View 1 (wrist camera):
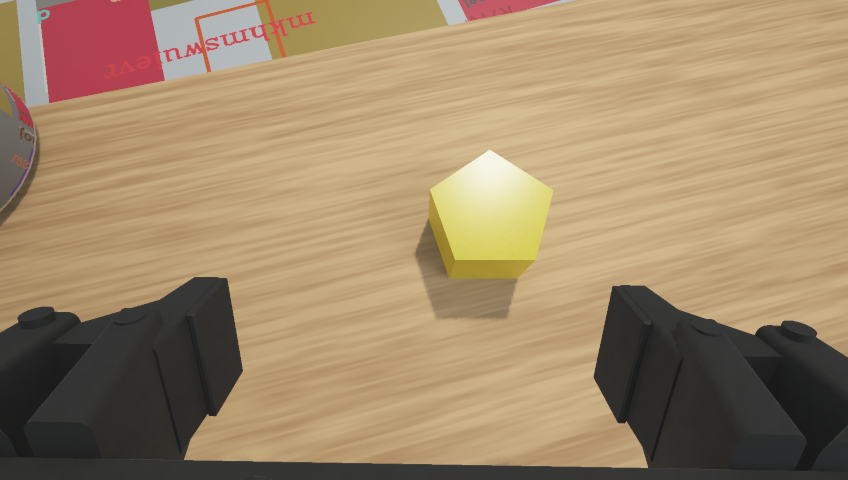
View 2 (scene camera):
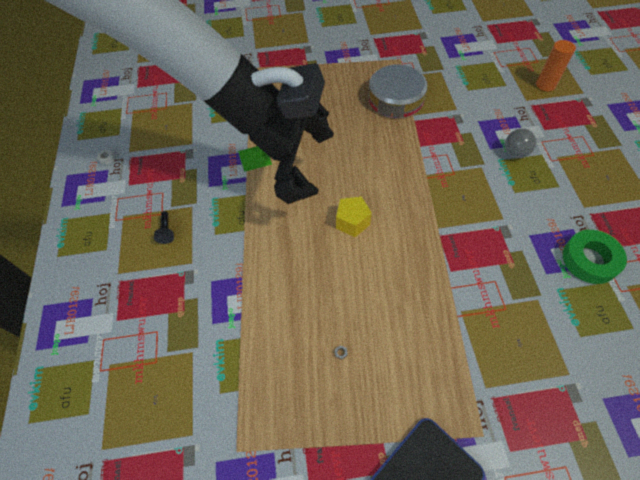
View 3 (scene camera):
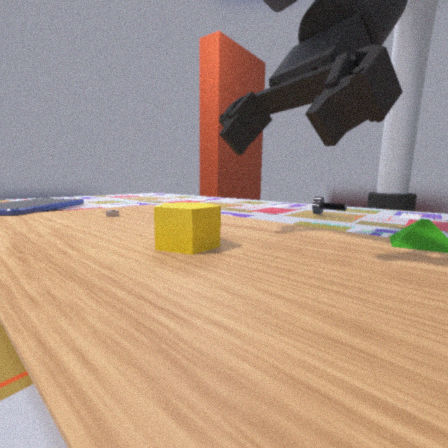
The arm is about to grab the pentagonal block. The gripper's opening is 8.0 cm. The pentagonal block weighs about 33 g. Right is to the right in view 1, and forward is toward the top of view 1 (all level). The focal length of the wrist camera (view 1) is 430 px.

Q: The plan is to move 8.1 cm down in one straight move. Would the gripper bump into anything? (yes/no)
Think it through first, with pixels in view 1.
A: Path of the gripper's tip: [419, 329] to [419, 351]
Height above the table: 7.3 cm to -0.7 cm
After 6.7 cm, a finger hits the table at [530, 377].
Answer: yes
